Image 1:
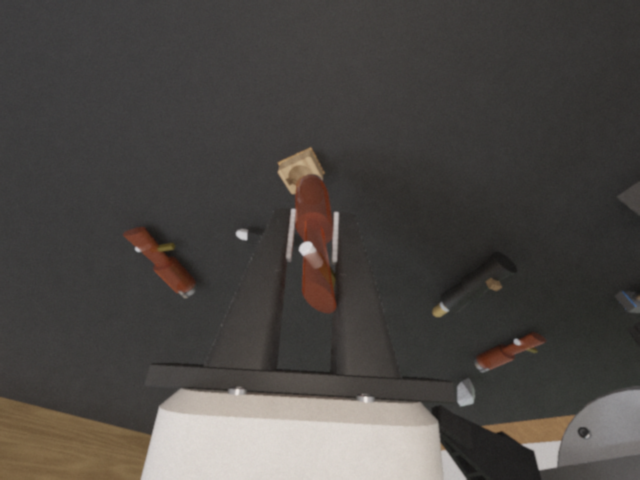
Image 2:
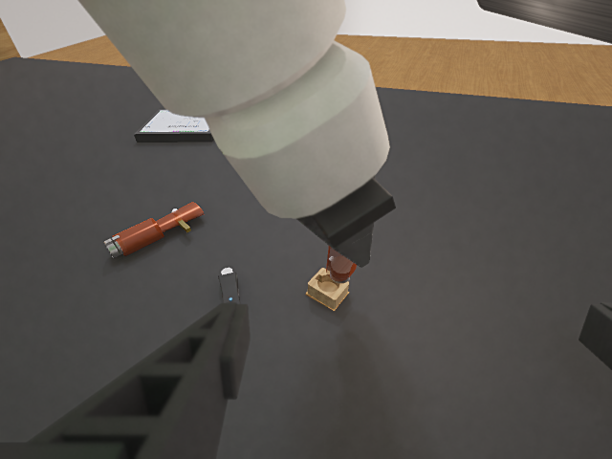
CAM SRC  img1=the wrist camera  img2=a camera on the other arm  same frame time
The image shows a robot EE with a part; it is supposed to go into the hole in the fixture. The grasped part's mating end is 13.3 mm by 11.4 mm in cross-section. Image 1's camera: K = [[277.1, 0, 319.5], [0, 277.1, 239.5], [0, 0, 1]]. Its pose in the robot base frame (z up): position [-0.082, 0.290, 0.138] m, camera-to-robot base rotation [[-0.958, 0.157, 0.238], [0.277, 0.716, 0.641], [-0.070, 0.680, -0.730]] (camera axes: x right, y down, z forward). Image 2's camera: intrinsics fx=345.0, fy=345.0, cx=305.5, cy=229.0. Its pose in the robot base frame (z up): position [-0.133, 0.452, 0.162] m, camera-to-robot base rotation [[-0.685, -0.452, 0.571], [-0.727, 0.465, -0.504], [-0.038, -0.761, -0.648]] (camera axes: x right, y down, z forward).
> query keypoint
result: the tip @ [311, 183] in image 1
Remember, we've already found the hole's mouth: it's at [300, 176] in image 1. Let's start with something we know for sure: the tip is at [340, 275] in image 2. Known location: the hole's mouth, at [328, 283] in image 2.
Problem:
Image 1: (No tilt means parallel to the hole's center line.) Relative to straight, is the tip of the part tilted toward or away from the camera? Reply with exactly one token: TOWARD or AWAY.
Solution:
TOWARD
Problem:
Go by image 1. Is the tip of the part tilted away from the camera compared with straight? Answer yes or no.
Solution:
no
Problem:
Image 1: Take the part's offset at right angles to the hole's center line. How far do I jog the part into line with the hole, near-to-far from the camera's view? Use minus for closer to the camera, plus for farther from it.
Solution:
+3 mm
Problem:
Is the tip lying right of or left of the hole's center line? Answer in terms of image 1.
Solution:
right
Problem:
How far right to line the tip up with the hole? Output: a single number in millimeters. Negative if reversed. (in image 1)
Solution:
-6
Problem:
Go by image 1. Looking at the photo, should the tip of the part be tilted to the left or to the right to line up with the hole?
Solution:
To the right.
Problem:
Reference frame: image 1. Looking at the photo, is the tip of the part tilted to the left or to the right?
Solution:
To the left.
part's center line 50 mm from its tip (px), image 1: [317, 259]
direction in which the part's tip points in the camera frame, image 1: [-0.06, -0.68, 0.73]
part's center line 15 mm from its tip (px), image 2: [342, 258]
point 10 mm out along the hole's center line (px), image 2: [329, 271]
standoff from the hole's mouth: 12 mm
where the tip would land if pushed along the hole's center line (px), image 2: [338, 289]
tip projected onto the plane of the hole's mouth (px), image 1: [312, 171]
